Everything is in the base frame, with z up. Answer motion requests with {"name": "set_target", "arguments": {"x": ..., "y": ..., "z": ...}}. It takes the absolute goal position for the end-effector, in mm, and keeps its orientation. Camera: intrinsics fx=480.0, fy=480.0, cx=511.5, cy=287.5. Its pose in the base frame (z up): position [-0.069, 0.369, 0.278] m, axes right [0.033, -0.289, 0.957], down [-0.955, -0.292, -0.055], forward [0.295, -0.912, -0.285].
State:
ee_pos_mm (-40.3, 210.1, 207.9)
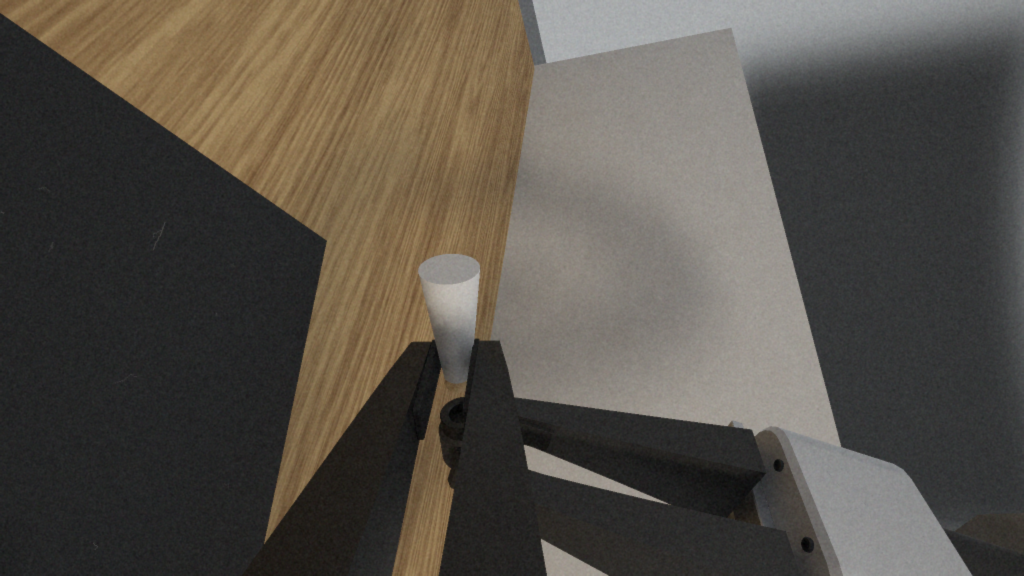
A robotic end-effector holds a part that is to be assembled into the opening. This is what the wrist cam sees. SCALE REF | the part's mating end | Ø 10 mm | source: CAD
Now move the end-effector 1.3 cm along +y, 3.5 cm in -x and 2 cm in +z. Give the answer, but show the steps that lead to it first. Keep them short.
Now at (-40.3, 210.1, 207.9)
Move by (-35.0, 13.0, 20.0)
x: -40.3 - 35.0 = -75.3
y: 210.1 + 13.0 = 223.1
z: 207.9 + 20.0 = 227.9
Answer: {"name": "set_target", "arguments": {"x": -75.3, "y": 223.1, "z": 227.9}}

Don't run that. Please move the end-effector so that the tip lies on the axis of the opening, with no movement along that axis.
{"name": "set_target", "arguments": {"x": -38.7, "y": 208.7, "z": 207.2}}
